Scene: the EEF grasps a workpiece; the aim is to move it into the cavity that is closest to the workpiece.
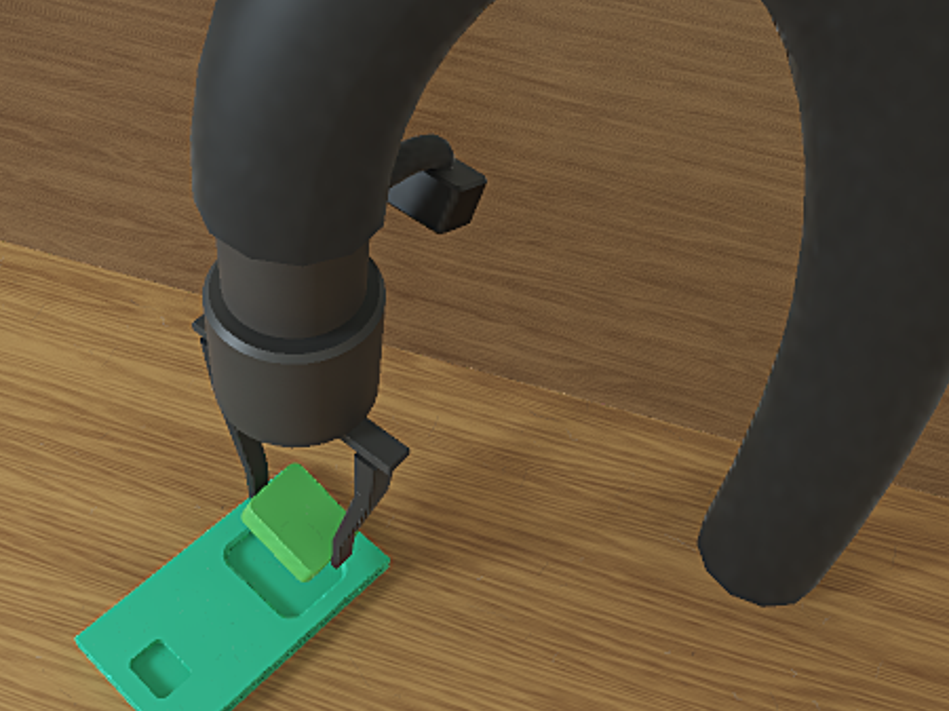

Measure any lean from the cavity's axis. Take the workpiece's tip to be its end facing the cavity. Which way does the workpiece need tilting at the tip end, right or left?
Right
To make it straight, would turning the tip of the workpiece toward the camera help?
Yes
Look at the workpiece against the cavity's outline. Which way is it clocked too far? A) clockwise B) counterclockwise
B
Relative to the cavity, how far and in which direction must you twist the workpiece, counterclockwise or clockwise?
Twist it 3° clockwise.
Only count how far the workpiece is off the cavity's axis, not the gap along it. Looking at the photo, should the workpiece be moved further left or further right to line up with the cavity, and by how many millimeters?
Further left, 6.4 mm
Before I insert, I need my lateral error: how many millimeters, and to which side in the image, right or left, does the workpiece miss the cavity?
6.4 mm, right
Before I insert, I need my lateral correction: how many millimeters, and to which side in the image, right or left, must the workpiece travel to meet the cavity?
6.4 mm, left
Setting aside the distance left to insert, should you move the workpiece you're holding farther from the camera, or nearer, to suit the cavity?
Nearer
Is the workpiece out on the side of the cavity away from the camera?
Yes
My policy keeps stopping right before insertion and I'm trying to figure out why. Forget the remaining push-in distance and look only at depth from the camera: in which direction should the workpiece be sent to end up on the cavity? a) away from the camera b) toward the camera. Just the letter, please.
b
